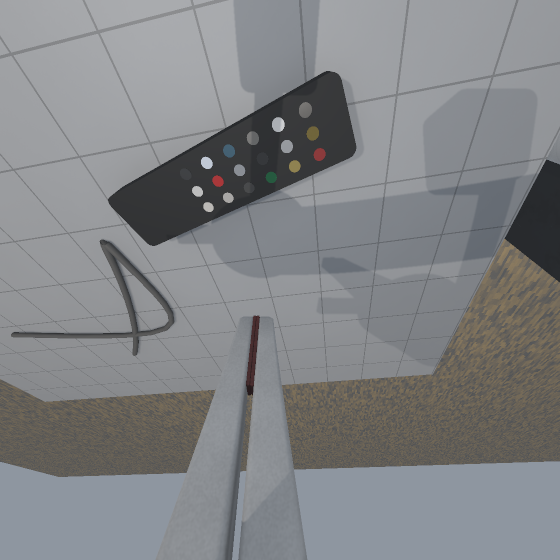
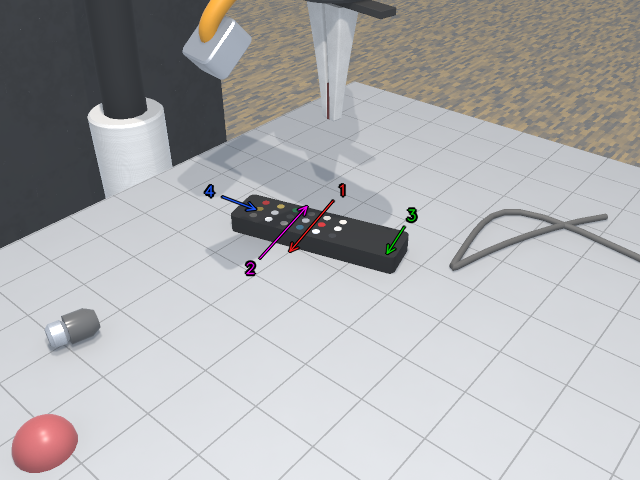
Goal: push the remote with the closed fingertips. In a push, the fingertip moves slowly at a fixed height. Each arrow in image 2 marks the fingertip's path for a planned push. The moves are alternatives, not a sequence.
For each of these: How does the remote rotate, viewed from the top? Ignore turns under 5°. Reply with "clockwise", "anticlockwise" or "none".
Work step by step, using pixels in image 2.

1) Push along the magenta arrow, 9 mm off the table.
Center of mass: [317, 231]
Path: [259, 258] to [306, 206]
Looking along the push, its line passes 28 mm left of the center of mass.
Pushing on the left turns it clockwise.
Answer: clockwise

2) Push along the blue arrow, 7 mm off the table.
Center of mass: [317, 231]
Path: [222, 196] to [255, 209]
The line of the push goes through the center of mass.
That leaves almost no lever to turn it.
Answer: none
